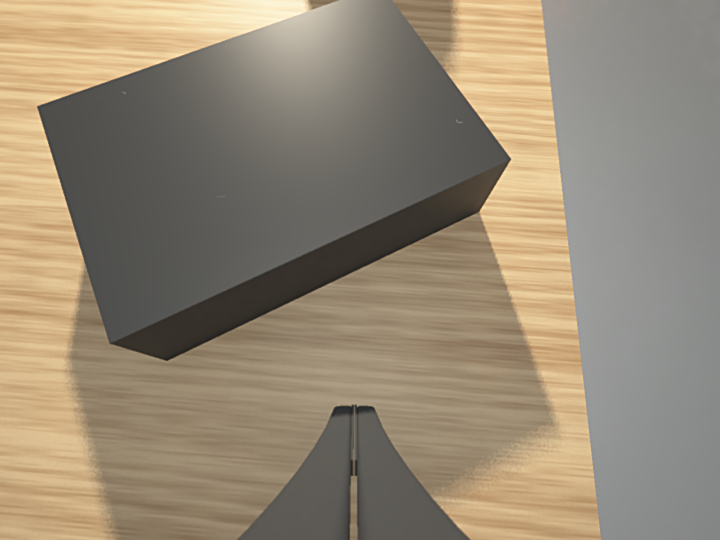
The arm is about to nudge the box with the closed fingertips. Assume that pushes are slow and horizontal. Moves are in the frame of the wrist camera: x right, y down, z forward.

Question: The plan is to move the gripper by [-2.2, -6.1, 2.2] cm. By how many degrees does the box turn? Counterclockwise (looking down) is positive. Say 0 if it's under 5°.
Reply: 0
